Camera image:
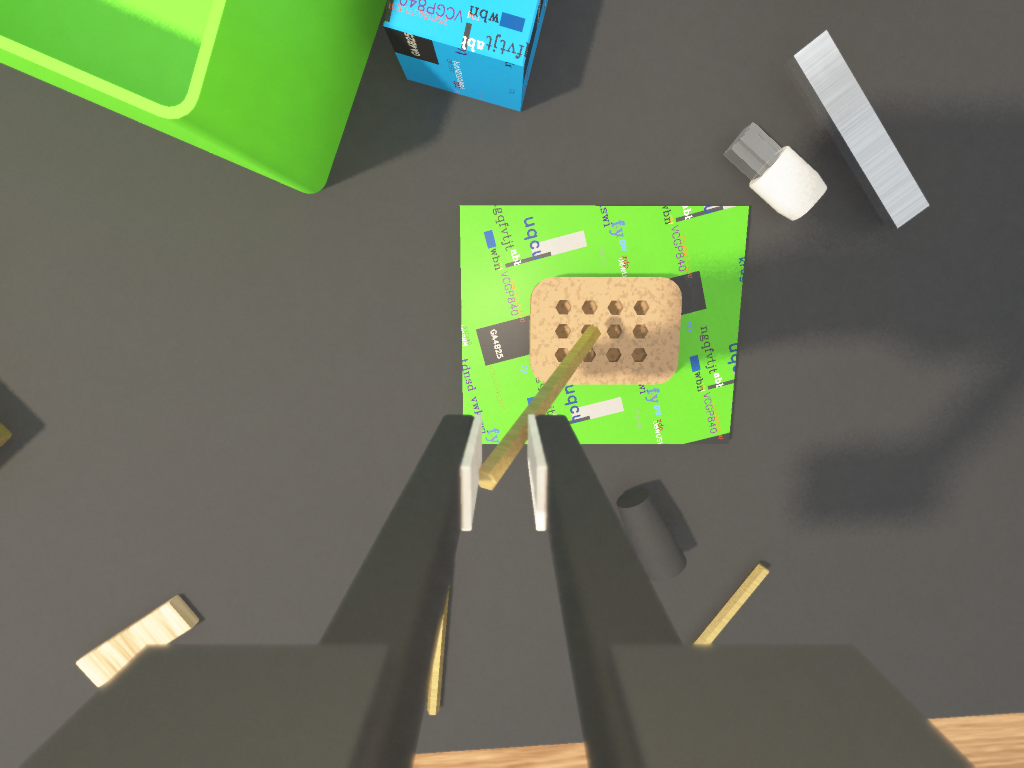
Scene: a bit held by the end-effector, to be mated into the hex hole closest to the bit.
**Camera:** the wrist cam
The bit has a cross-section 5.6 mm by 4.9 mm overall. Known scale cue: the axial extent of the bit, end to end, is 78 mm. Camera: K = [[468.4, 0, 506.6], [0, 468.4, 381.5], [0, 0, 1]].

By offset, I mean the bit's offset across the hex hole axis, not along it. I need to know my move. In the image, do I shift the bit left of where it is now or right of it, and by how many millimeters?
Right of it, 1 mm

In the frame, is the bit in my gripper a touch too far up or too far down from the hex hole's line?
up

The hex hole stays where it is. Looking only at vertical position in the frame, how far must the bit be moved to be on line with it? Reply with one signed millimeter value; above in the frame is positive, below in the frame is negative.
-1 mm

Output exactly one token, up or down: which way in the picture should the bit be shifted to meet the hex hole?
down

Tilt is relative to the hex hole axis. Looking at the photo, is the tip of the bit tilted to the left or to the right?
To the right.

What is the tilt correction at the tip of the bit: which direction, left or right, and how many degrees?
Left, 25.9°

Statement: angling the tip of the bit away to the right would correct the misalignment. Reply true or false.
false

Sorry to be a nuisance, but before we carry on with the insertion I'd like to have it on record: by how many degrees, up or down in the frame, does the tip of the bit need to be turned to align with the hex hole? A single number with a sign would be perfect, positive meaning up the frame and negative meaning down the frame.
-20.5°

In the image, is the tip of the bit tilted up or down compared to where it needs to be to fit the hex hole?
up
